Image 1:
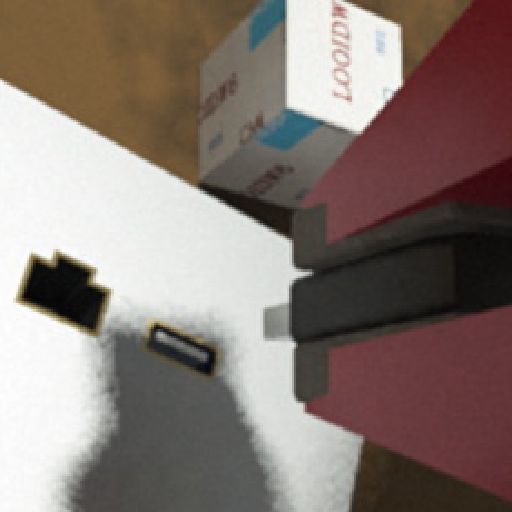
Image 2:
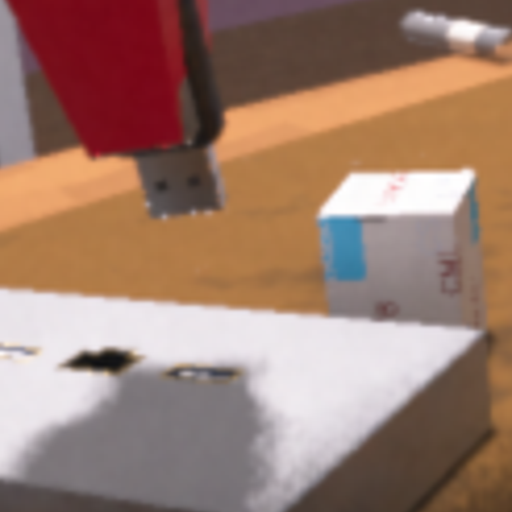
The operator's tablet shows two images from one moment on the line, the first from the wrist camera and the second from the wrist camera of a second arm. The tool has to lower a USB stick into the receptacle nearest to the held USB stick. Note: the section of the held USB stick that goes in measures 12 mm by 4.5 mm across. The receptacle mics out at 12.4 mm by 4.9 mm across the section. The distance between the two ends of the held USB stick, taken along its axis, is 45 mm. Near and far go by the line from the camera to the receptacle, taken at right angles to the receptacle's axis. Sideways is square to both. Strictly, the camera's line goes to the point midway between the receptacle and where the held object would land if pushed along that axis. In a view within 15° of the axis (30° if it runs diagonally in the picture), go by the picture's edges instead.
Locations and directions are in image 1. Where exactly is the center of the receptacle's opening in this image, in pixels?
(182, 350)
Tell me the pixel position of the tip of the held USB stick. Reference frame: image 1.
(299, 326)
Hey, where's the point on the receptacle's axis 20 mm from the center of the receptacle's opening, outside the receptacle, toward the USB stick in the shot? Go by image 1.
(244, 315)
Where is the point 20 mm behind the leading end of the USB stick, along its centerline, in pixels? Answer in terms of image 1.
(378, 308)
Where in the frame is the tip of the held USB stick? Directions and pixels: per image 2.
(188, 209)
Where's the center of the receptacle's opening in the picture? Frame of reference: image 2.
(201, 373)
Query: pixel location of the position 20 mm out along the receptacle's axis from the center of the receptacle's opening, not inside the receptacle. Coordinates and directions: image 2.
(185, 261)
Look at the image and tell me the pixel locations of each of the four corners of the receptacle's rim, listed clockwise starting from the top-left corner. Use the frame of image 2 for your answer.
(162, 375), (178, 364), (240, 371), (225, 382)
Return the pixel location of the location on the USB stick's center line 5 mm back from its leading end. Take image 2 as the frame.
(181, 181)
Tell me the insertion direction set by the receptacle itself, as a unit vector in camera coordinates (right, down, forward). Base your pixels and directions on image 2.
[0.09, 0.93, 0.34]
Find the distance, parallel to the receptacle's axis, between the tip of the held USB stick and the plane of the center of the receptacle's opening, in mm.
30.1 mm
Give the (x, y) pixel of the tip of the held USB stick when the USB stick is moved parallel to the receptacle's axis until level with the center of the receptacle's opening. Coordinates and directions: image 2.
(213, 382)
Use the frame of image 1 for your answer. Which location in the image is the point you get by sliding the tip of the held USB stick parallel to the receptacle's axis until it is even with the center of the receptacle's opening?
(200, 376)
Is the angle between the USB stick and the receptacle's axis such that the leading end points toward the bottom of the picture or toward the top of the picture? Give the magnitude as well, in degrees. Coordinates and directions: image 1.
6° up
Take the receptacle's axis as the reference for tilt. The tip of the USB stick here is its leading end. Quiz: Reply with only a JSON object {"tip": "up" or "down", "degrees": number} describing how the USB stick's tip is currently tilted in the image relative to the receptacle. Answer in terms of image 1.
{"tip": "up", "degrees": 6}
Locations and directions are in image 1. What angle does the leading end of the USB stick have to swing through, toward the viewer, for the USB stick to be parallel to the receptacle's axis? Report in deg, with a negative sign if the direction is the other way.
8
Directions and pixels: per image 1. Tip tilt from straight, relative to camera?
8° away from the camera.
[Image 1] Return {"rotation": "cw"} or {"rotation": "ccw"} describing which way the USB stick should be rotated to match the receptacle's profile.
{"rotation": "cw"}
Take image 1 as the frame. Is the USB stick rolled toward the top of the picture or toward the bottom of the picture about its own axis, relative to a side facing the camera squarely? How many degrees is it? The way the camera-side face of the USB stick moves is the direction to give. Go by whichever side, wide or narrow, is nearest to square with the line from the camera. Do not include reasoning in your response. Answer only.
14° up
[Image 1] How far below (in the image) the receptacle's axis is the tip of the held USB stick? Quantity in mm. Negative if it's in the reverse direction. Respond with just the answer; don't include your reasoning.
5.1
